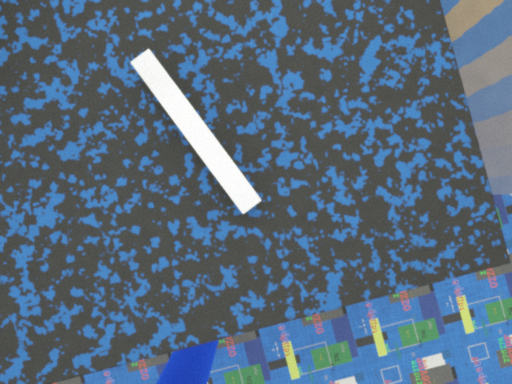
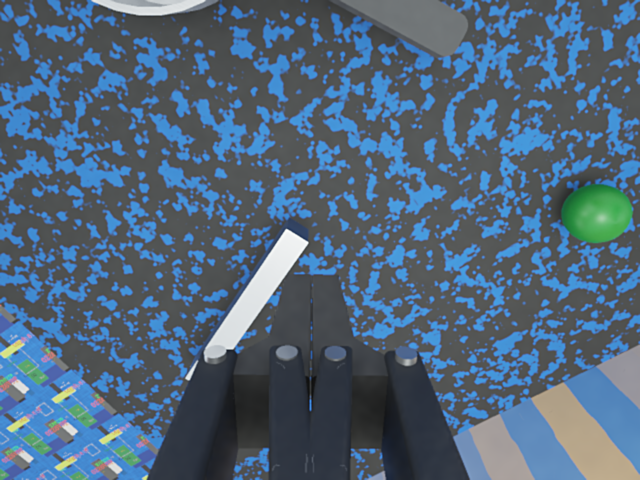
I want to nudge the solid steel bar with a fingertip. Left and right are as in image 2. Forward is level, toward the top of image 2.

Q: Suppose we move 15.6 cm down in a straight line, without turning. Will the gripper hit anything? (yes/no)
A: no
